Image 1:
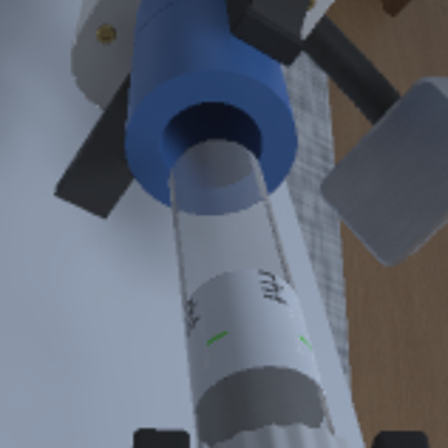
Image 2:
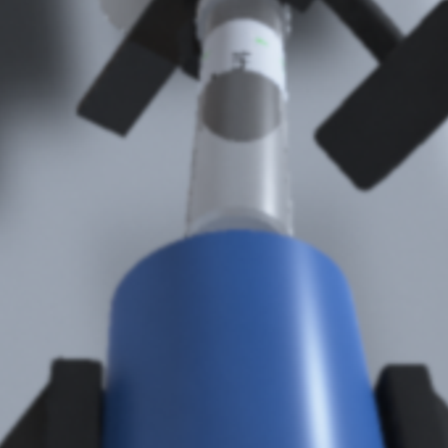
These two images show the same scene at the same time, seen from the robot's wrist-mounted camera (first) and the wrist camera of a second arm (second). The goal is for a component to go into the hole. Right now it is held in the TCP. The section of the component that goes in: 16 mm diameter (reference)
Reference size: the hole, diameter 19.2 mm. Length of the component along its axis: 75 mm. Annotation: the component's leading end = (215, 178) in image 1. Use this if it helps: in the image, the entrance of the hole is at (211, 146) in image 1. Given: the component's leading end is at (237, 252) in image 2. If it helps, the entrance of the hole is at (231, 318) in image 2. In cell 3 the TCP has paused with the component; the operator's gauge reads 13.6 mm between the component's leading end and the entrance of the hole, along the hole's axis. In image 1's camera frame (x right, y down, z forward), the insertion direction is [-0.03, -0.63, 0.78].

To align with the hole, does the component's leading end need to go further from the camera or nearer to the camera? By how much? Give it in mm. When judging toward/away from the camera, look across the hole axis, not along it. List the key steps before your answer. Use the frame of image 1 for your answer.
Image 1: tip at (215, 178), hole at (211, 146)
Image 2: tip at (237, 252), hole at (231, 318)
Let g be the gap along the axis, d the offset away from image 1's camera, and s the offset to the right in image 1
s ≈ 0.2 mm
In image 1 it looks 5.5 mm out along the axis: 0.53 g + 0.85 d = 5.5
In image 2 it looks 9.5 mm out along the axis: 0.76 g + 0.46 d + 0.45 s = 9.5
Solving: g = 13.6 mm, d = -2.0 mm
Answer: 2.0 mm further
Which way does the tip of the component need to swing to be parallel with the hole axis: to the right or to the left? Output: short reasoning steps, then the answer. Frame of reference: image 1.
Tip at (215, 178)
50 mm back along its center line: (254, 382)
If it were straight, that would be at (231, 400)
The difference has a component of 24.0 px to the right
At about 7.93 px/mm, that's 24.0 / 7.93 = 3.0 mm
Its back end leans asin(3.0 / 50) = 3° that way, so its tip points to the left
Answer: Right
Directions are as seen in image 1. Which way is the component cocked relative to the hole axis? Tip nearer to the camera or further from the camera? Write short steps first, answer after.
If it were straight, the component would be seen about 34° from end-on
It's seen about 31° from end-on
Its back end leans 34 - 31 = 3° nearer to the camera, so its tip points further from the camera
Answer: Further
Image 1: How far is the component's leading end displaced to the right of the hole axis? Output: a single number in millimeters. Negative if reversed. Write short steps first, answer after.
Tip at (215, 178), hole at (211, 146)
Gap along the axis ≈ 13.6 mm
Pushed straight in, it lands at (212, 137)
Its miss has a component of 1.3 px to the right
Scale that way ≈ 5.39 px/mm
Offset = 1.3 / 5.39 = 0.2 mm
Answer: +0.2
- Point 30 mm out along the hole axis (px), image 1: (218, 247)
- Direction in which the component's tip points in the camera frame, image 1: [-0.08, -0.58, 0.81]
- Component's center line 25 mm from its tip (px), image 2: (240, 147)
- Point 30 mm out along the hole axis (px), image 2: (220, 174)
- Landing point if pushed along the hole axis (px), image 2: (244, 323)
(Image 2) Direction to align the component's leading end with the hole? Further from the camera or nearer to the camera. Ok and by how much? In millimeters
1.3 mm nearer
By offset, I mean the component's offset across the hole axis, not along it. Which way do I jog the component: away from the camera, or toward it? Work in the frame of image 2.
toward
